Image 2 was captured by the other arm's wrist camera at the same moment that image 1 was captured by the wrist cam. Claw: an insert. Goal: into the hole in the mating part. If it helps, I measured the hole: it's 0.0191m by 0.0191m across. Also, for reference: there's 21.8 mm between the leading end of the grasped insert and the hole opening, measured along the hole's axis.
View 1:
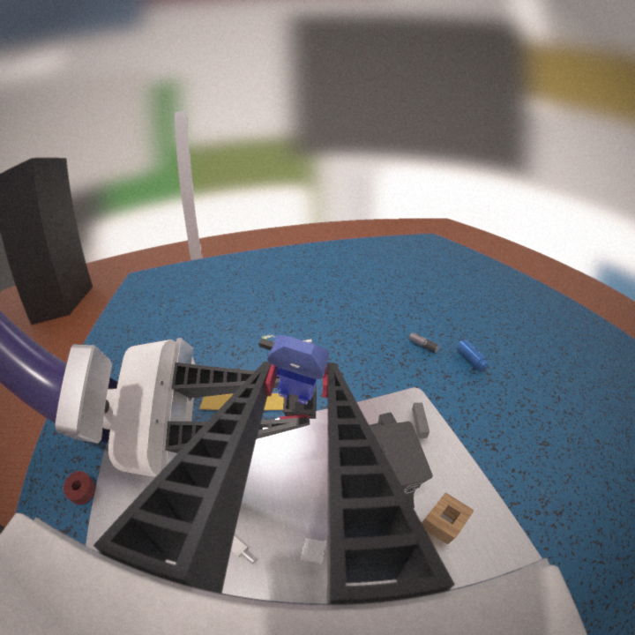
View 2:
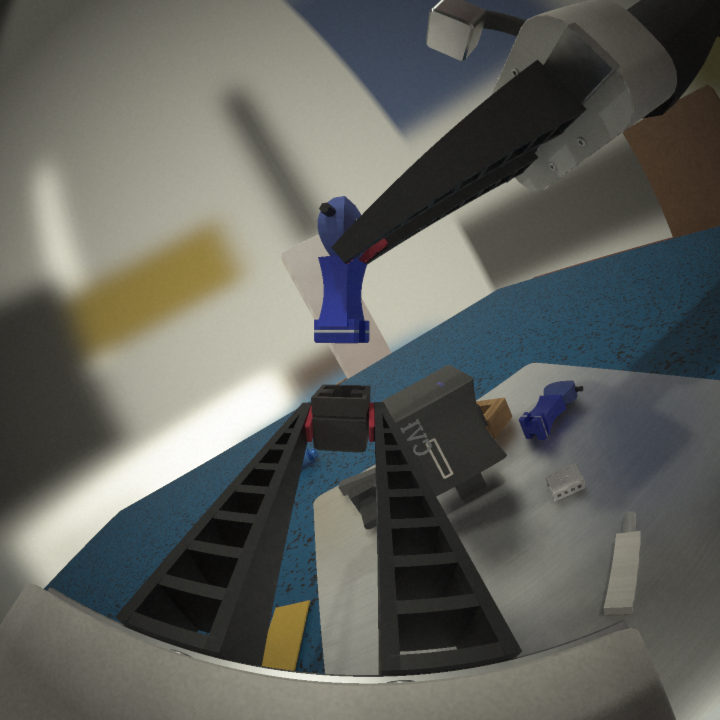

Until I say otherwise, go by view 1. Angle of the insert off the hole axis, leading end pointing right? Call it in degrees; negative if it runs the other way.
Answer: -5
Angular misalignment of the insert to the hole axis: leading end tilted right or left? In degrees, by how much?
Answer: left, 5°
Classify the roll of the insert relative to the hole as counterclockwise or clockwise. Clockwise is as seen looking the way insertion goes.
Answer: clockwise
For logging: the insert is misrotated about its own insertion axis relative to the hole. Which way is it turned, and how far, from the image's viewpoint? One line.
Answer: clockwise 15 degrees
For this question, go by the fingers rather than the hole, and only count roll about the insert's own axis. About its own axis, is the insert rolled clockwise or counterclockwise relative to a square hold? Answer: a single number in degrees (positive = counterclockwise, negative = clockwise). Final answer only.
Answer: -15
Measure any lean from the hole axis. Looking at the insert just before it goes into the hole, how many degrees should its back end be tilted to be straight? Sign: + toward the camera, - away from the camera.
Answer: -2°
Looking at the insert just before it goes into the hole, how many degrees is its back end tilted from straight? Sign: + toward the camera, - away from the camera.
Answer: +2°
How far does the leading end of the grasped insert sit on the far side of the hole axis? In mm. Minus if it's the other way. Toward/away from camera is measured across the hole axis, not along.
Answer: 0
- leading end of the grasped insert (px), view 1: [297, 387]
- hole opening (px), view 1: [299, 396]
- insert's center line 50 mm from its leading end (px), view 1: [298, 358]
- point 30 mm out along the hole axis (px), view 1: [296, 383]
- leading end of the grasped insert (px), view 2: [342, 342]
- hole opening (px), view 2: [342, 391]
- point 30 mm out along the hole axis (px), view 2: [341, 323]
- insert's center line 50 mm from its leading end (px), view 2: [344, 231]
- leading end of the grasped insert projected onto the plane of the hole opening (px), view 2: [343, 391]
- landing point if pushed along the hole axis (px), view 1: [299, 397]
